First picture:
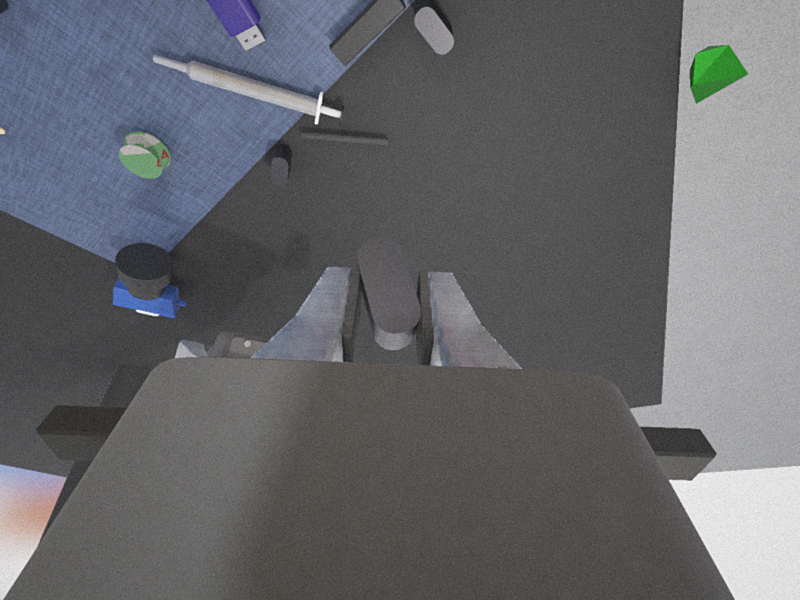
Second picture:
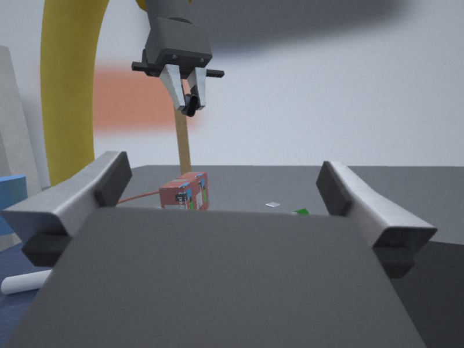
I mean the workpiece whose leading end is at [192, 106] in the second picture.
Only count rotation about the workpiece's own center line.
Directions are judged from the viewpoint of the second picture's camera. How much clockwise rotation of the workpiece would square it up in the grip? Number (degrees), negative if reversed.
-17

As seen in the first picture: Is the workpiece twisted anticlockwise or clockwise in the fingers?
anticlockwise

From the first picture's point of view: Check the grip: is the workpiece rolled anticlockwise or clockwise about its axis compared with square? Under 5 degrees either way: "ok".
anticlockwise

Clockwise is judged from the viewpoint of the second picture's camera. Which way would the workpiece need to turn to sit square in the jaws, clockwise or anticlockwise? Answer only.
anticlockwise
